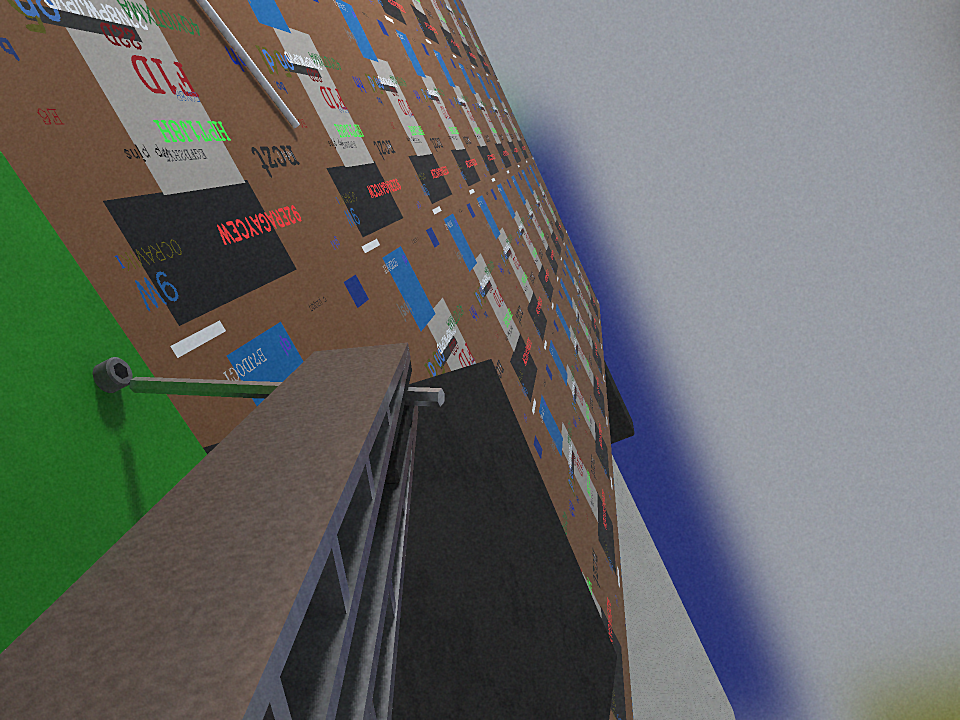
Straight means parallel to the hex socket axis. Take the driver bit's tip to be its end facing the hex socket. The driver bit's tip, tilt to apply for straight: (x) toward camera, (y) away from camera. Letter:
x

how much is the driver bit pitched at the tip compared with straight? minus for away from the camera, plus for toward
-9.6°

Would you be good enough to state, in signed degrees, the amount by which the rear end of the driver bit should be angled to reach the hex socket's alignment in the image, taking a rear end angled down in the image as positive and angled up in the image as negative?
-22.0°

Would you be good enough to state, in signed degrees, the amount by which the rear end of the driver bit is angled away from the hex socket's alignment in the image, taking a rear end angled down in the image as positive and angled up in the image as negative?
+22.0°

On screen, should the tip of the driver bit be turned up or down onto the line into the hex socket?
down

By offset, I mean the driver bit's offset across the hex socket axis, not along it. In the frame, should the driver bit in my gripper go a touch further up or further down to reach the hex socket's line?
up

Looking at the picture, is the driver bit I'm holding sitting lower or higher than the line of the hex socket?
lower
